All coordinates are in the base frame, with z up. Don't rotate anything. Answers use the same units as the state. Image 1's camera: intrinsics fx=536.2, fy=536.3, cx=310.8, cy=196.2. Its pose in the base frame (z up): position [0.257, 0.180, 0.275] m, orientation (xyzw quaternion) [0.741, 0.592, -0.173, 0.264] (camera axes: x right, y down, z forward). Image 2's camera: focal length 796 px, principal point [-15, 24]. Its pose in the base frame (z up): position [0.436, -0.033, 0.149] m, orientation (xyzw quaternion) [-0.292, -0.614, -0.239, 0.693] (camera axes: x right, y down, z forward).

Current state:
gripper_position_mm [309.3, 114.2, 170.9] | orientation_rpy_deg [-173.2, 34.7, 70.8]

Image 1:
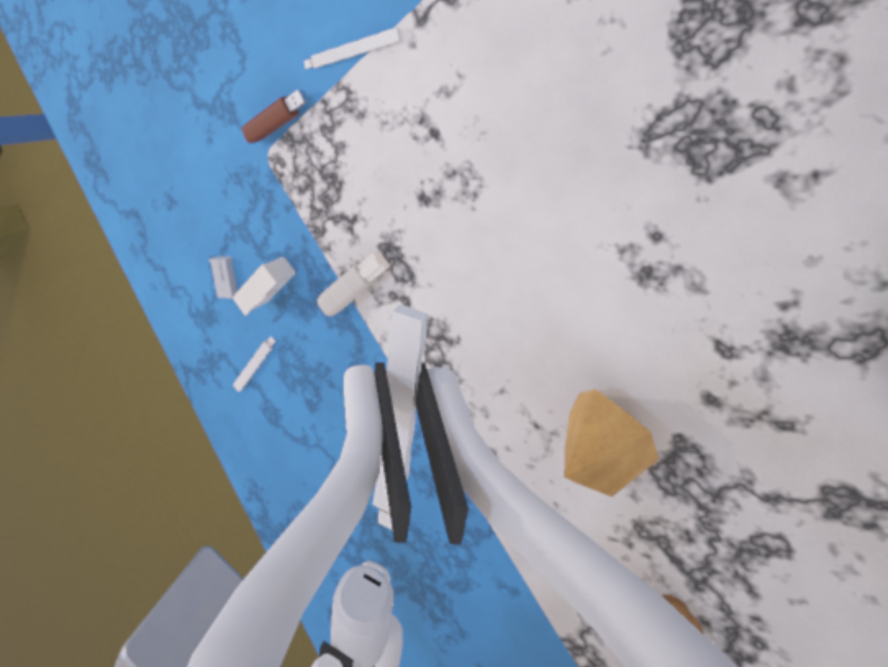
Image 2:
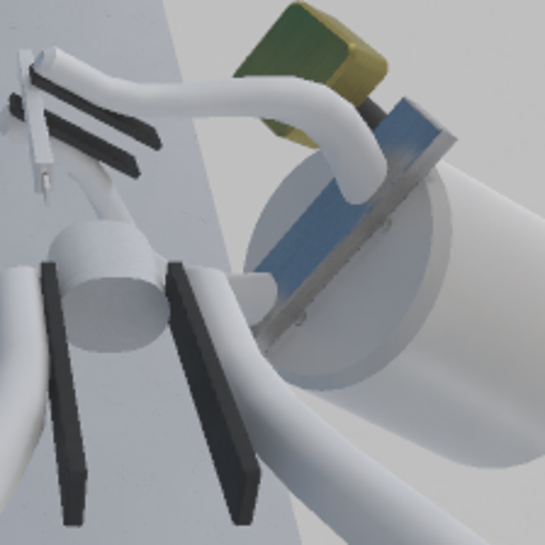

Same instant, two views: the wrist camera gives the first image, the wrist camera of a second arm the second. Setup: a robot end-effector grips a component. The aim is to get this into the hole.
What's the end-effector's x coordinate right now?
309.3 mm
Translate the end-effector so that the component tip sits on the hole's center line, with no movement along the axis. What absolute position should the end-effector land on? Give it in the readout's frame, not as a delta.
[309.1, 113.0, 173.6]
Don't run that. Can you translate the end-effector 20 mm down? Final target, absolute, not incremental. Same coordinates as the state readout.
[309.3, 114.2, 150.9]
